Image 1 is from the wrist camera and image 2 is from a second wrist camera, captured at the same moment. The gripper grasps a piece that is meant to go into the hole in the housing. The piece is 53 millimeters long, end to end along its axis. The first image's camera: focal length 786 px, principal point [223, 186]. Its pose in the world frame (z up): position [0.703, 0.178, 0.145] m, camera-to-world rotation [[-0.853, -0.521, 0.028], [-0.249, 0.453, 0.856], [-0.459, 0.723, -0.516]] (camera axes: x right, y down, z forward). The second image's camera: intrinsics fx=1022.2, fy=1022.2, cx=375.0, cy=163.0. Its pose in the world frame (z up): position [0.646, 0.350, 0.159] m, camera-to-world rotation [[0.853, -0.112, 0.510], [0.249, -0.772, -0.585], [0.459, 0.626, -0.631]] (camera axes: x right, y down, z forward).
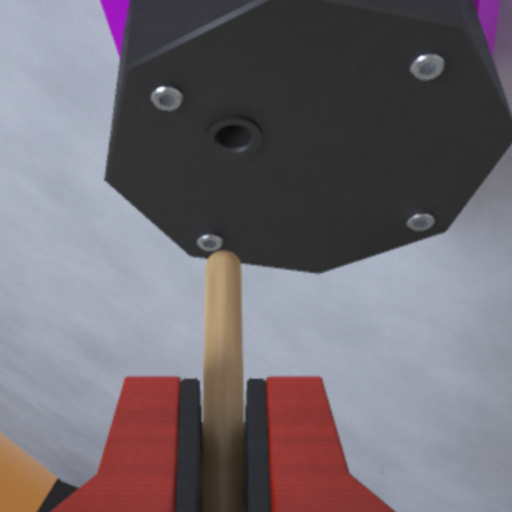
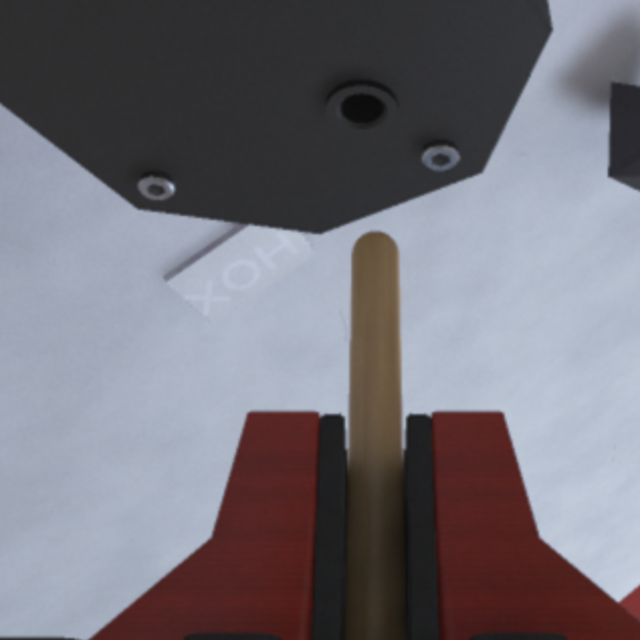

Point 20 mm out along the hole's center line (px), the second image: [360, 243]
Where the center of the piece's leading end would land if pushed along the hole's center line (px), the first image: [223, 148]
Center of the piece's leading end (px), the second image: [375, 235]
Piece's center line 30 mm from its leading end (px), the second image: [375, 508]
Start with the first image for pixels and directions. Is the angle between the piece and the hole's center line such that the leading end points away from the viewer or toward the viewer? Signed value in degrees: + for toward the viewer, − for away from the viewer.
0
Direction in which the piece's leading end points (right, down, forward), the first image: [0.00, -0.76, 0.65]
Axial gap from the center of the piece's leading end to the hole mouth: 20.6 mm
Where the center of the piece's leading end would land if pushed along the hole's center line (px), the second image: [375, 98]
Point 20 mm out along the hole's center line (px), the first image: [235, 241]
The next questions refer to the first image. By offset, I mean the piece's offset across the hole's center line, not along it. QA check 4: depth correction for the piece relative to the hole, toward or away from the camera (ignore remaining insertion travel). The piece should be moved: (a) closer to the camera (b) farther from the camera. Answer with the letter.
a
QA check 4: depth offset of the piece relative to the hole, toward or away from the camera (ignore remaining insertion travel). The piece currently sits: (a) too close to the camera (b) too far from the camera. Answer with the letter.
b
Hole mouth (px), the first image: [233, 139]
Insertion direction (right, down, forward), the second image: [0.00, -0.76, 0.65]
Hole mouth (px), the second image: [361, 111]
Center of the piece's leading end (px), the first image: [223, 254]
